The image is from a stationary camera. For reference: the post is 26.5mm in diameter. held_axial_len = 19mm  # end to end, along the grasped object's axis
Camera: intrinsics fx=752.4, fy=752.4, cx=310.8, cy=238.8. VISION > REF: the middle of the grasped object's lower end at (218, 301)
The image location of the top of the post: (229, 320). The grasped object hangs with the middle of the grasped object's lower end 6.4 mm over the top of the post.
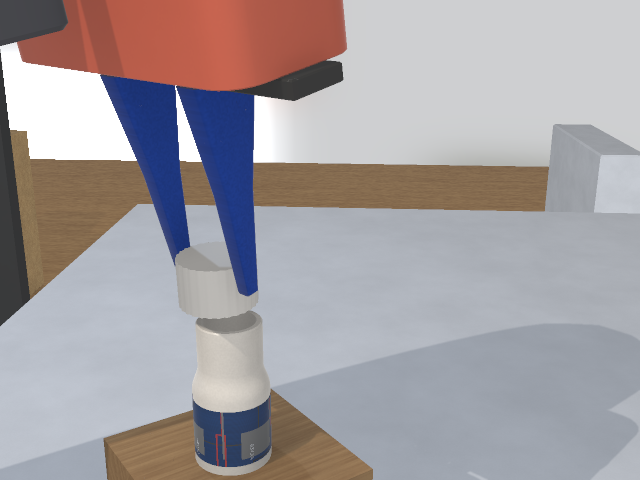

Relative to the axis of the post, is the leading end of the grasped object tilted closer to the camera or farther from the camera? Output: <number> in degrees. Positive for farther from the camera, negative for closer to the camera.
2.9
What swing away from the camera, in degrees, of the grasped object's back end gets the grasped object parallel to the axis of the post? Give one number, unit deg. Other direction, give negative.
2.9
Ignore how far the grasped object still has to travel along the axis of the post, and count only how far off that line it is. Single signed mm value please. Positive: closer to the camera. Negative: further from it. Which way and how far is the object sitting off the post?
-4.9
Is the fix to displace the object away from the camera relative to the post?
No
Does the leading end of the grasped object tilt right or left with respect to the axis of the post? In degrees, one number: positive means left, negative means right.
-1.5
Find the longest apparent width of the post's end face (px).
64
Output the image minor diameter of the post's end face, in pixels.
26
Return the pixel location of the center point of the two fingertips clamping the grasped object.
(215, 280)
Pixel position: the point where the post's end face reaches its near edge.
(229, 333)
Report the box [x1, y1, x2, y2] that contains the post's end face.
[196, 307, 260, 333]
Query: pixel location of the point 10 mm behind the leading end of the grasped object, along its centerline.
(217, 278)
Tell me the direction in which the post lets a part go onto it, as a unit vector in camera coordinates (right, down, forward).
[0.00, 0.95, 0.30]
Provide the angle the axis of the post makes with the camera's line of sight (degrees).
66.4
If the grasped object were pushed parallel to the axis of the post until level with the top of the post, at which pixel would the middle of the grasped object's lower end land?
(219, 315)
